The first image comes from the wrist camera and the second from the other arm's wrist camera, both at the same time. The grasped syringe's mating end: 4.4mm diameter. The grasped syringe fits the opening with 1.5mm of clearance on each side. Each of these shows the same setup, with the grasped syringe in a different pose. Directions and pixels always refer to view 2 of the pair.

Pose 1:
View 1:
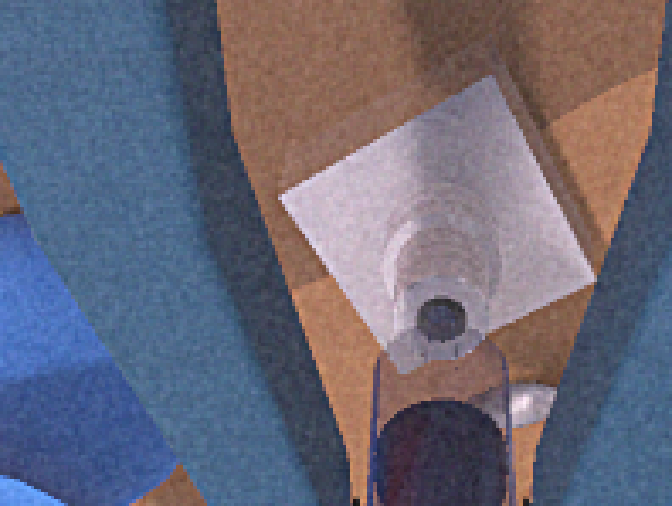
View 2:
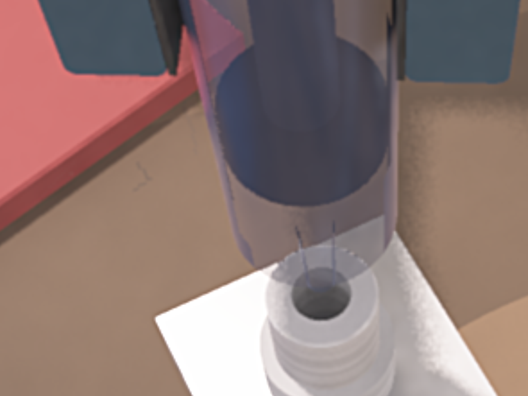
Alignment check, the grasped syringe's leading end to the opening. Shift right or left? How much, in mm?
left, 0.1 mm
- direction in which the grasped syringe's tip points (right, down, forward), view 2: [0.00, 0.45, 0.89]

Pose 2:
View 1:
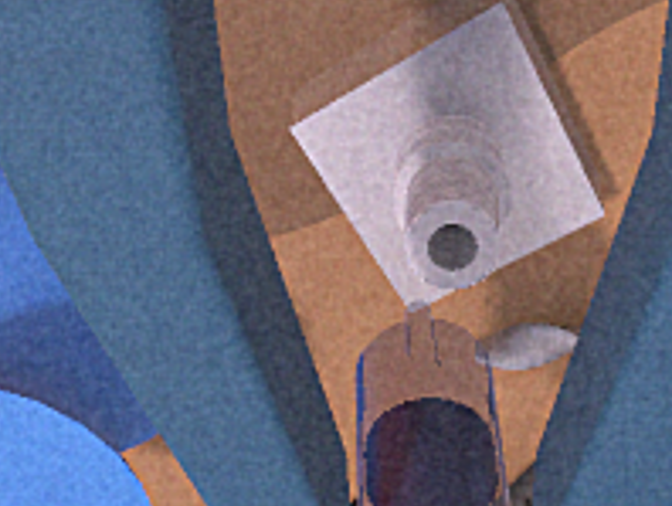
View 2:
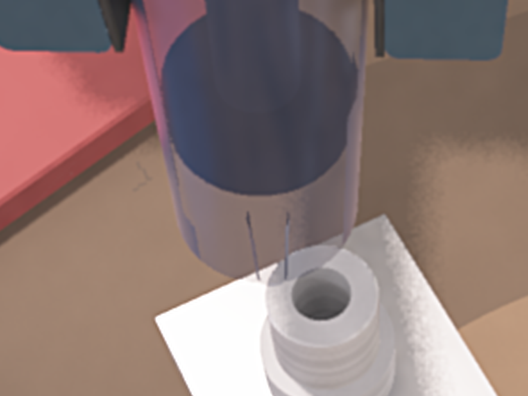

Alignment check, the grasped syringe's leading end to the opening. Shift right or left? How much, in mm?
right, 5.4 mm
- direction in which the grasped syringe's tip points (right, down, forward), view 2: [-0.06, 0.44, 0.90]

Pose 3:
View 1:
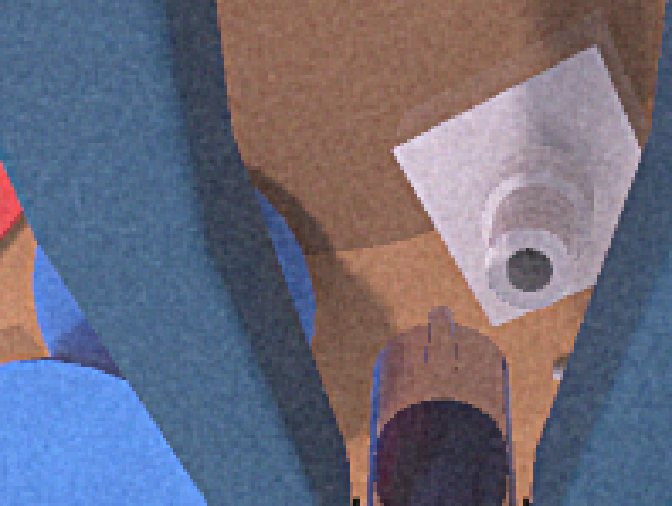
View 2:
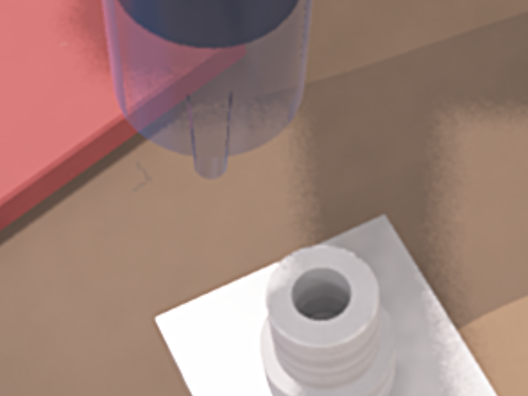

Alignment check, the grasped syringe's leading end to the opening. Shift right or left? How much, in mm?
right, 9.9 mm
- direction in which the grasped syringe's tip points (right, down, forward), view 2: [-0.12, 0.45, 0.89]
